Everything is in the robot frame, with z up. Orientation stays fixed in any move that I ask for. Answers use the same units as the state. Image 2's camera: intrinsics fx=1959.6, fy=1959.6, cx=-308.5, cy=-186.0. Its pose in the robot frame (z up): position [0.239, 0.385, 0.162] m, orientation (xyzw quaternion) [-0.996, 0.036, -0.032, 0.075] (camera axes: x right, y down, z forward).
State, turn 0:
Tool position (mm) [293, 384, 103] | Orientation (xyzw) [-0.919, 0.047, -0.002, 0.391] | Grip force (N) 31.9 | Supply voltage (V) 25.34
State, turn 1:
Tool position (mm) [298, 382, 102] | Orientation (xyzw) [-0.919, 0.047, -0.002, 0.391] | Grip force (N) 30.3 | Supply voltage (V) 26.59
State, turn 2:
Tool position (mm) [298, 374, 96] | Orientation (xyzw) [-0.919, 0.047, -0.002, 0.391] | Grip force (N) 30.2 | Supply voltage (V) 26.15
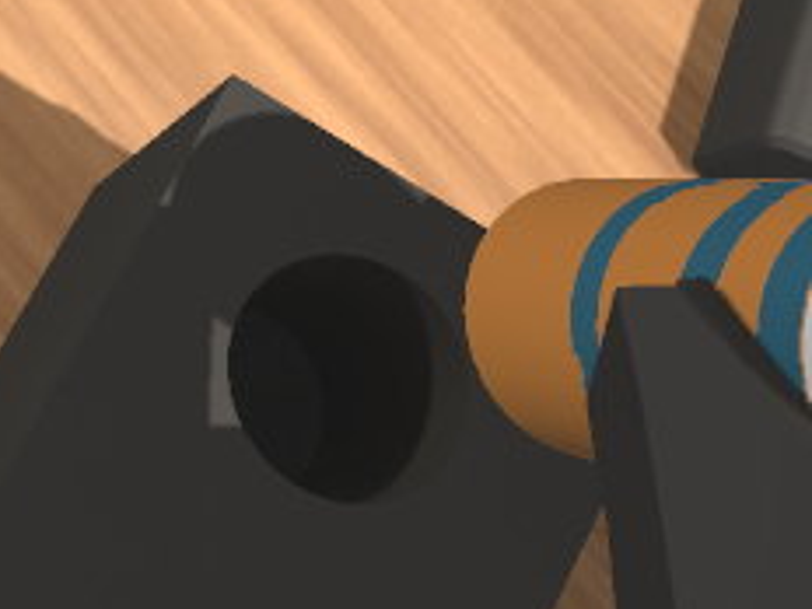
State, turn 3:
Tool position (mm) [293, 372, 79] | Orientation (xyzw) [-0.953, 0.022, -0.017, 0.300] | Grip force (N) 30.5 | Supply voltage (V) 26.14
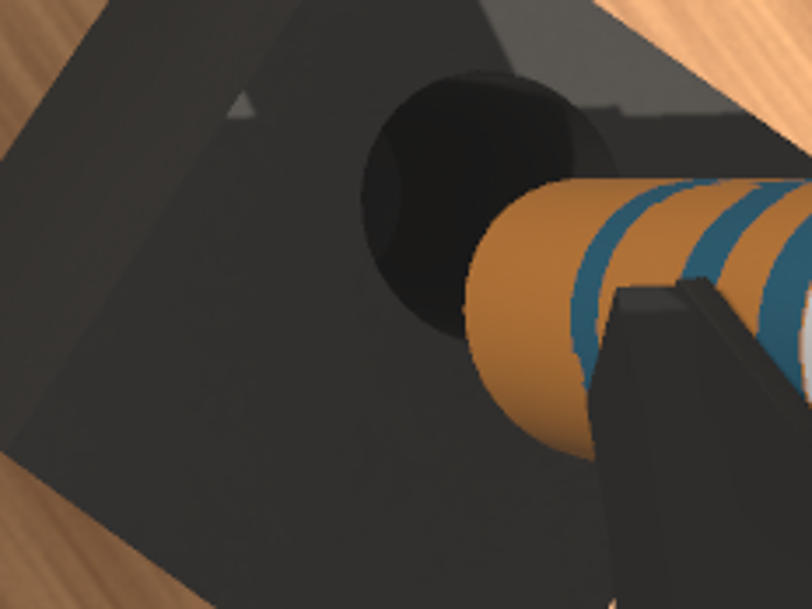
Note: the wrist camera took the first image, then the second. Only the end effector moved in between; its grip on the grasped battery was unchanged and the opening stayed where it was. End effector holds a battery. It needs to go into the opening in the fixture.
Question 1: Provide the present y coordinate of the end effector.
372
